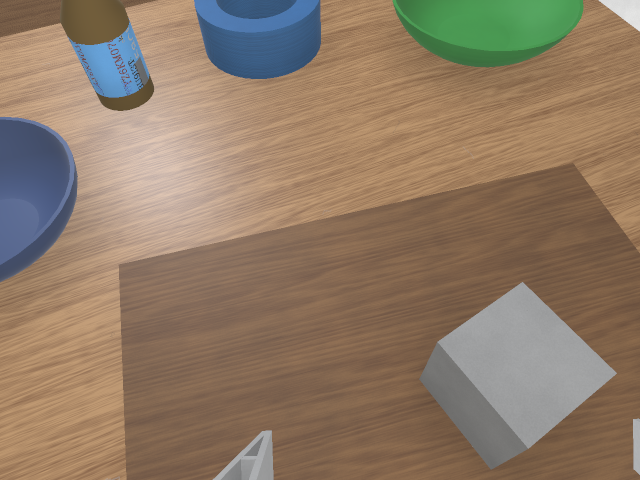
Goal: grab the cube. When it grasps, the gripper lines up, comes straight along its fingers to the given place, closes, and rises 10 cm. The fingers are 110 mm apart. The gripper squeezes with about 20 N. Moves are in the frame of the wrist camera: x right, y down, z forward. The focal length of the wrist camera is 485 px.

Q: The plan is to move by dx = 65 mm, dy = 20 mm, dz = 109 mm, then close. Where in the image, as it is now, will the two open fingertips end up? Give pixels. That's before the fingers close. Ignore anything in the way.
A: [415, 402] and [622, 396]

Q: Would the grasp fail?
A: No.

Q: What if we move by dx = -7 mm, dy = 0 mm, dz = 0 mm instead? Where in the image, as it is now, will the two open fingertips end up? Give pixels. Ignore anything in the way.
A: [250, 455] and [611, 444]

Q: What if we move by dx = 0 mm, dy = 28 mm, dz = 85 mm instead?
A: [290, 434] and [518, 427]

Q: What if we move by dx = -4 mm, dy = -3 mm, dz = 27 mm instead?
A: [270, 414] and [574, 405]

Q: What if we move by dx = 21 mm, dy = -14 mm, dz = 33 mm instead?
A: [336, 379] and [632, 370]

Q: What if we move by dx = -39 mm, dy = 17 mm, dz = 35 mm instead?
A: [179, 459] and [470, 450]

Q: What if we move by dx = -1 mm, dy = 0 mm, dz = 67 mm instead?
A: [285, 388] and [533, 380]
